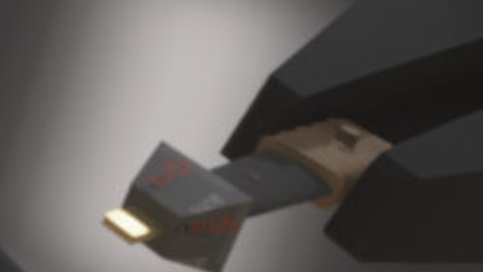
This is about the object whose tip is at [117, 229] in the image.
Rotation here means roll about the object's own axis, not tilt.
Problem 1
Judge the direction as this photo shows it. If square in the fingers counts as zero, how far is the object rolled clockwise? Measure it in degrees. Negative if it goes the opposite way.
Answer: -7

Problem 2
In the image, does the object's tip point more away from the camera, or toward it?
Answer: Toward
